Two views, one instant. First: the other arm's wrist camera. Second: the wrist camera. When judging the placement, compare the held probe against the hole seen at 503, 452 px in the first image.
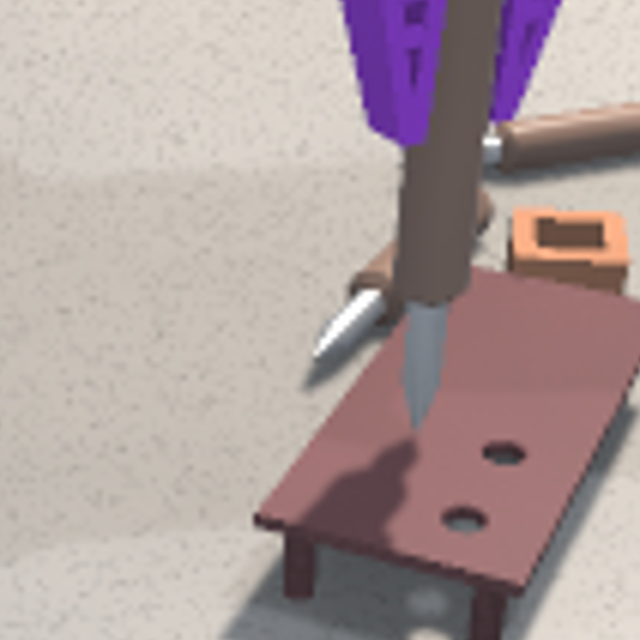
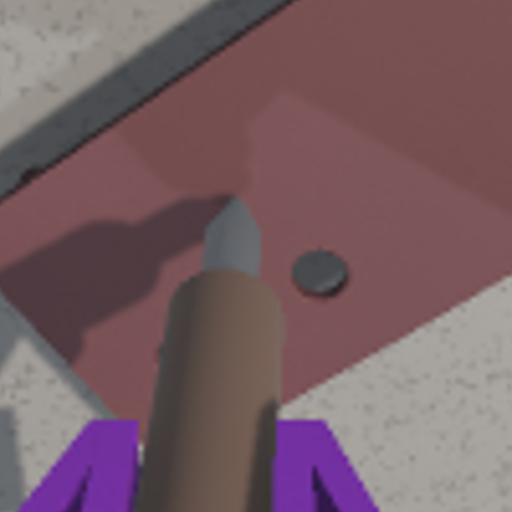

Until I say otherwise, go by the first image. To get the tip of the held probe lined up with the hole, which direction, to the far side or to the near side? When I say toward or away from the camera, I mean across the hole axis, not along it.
Near side
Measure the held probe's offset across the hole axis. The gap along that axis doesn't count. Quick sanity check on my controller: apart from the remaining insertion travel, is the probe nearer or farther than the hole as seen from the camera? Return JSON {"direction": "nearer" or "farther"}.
{"direction": "farther"}
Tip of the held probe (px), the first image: (416, 431)
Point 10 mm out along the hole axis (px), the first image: (512, 395)
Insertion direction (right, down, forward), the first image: [0.01, 0.76, 0.65]
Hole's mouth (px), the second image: (319, 277)
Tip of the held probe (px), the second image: (237, 200)
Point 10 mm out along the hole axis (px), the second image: (320, 322)
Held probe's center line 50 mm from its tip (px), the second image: (209, 475)
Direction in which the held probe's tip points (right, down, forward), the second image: [0.04, -0.57, 0.82]
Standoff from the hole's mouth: 1 mm
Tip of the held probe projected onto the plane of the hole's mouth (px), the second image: (237, 195)
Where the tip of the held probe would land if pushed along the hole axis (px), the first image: (415, 436)
